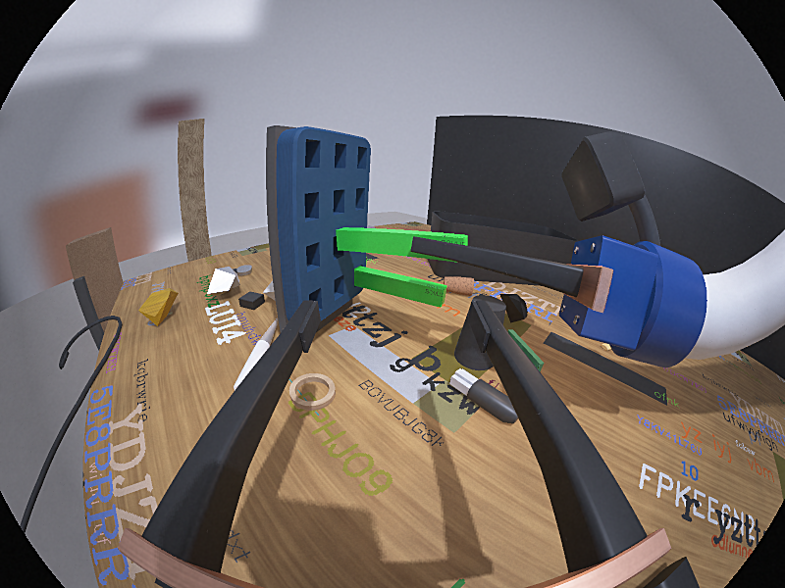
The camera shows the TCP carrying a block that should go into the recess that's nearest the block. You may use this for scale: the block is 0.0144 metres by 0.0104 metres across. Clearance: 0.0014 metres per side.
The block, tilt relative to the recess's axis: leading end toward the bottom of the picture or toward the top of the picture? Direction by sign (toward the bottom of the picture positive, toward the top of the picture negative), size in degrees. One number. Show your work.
Leading end at [340, 238]
50 mm back along its center line: [405, 242]
If it were straight, that would be at [405, 249]
The difference has a component of 6.7 px toward the top of the picture
At about 1.58 px/mm, that's 6.7 / 1.58 = 4.2 mm
Its tail end leans asin(4.2 / 50) = 5° that way, so its leading end points toward the bottom of the picture
Final answer: 5
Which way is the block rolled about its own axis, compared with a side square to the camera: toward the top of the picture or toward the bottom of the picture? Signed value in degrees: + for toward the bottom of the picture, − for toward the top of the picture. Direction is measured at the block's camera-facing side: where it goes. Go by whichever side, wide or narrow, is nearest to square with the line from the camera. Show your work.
Across its leading end, its midline runs from [339, 229] to [341, 247]
Square to the camera, that would run from [341, 229] to [339, 247]
So it's rolled about 14° toward the bottom of the picture
Final answer: 14
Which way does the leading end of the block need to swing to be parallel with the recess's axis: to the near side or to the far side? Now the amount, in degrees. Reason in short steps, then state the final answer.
If it were straight, the block would be seen about 56° from end-on
It's seen about 54° from end-on
Its tail end leans 56 - 54 = 2° to the near side, so its leading end points to the far side
Final answer: near side, 2°
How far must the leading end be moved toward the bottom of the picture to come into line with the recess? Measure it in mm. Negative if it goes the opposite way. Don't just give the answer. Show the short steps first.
Leading end at [340, 238], recess at [338, 246]
Gap along the axis ≈ 1.4 mm
Pushed straight in, it lands at [338, 238]
Its miss has a component of 8.3 px toward the top of the picture
Scale that way ≈ 1.39 px/mm
Offset = 8.3 / 1.39 = 6.0 mm
Final answer: 6.0
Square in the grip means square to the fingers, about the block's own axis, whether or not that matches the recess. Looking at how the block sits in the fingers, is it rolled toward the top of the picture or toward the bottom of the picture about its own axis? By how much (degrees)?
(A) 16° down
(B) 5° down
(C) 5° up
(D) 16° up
A
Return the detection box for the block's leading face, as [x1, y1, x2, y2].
[335, 228, 344, 249]
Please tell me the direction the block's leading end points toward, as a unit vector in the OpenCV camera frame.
[-0.90, -0.16, 0.40]
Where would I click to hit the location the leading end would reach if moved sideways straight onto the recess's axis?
[340, 247]
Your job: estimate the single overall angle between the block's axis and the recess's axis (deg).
6°
